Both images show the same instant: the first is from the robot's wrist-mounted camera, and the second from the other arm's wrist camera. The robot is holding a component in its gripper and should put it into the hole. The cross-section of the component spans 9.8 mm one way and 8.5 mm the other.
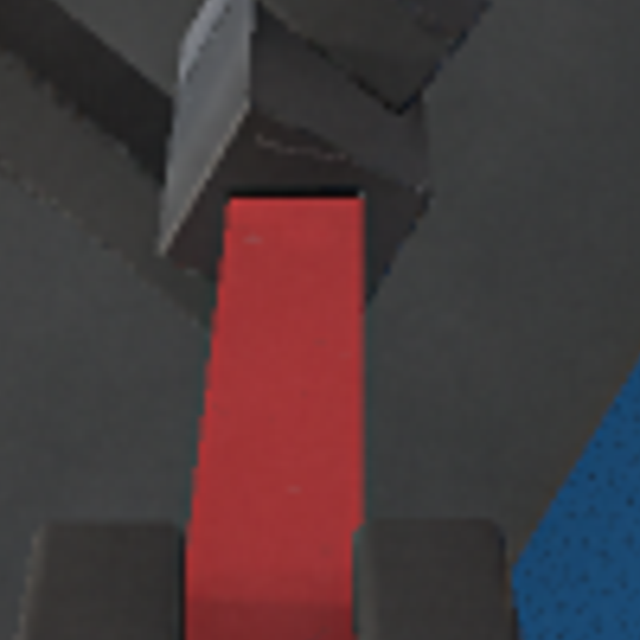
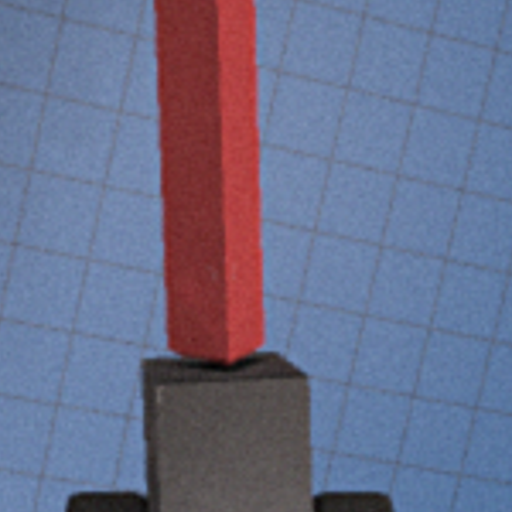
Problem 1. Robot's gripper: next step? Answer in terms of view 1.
It's lined up and straight, so slide it straight in.
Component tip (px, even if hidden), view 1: (296, 231)
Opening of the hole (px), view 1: (294, 227)
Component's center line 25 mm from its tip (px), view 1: (288, 366)
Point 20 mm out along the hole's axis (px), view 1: (293, 335)
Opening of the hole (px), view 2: (221, 364)
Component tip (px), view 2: (220, 356)
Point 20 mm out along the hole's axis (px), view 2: (214, 158)
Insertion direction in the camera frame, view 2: [0.03, 0.99, 0.11]
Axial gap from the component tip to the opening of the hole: 1 mm
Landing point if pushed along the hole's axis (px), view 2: (220, 364)
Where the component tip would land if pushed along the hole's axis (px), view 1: (296, 227)
